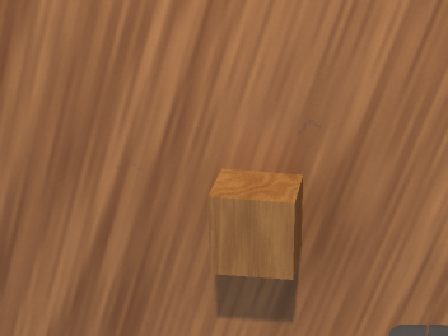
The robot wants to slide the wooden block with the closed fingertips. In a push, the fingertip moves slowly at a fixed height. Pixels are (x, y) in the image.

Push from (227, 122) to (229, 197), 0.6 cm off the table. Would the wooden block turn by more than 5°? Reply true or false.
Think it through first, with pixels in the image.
In the image, it goes mostly down.
The center of mass is at (257, 223).
The push's line passes left of the center of mass.
Pushing down, left of the center of mass, turns it counterclockwise.
Answer: true
